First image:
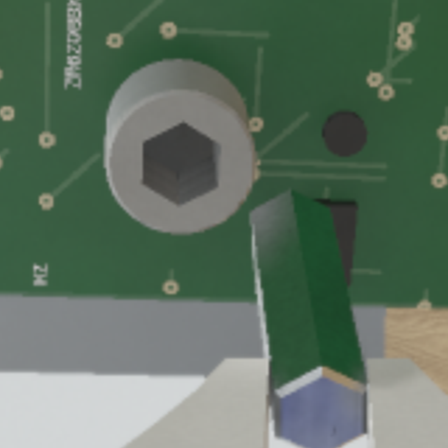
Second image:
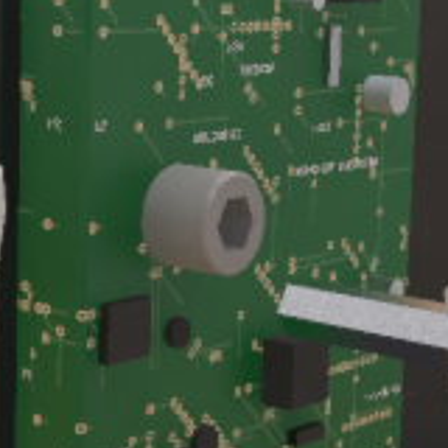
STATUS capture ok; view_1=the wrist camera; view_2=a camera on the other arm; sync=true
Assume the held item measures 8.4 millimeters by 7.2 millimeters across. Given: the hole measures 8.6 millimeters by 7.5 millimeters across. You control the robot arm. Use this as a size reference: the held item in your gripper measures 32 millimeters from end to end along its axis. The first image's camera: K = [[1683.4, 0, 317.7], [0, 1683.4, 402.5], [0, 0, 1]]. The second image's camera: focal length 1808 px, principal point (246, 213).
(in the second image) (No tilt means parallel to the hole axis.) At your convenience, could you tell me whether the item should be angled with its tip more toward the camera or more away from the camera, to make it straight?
Toward
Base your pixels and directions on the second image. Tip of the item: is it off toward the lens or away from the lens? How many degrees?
Away from the lens, 5°
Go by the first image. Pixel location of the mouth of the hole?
(181, 164)
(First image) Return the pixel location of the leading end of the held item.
(290, 227)
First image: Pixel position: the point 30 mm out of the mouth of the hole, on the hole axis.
(193, 285)
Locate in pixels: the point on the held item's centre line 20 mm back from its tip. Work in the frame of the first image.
(308, 336)
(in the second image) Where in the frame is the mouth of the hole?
(235, 224)
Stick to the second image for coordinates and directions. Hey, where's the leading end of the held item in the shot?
(294, 306)
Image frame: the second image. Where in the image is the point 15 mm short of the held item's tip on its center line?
(382, 323)
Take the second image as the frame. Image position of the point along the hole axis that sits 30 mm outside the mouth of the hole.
(419, 252)
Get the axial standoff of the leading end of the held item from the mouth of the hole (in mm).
11.7
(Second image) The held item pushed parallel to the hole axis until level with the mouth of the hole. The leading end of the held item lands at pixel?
(226, 293)
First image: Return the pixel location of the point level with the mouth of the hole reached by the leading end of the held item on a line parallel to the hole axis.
(279, 184)
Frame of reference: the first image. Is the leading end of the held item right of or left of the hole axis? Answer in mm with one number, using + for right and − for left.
9.1
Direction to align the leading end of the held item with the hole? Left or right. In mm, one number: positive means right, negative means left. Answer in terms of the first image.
-9.1
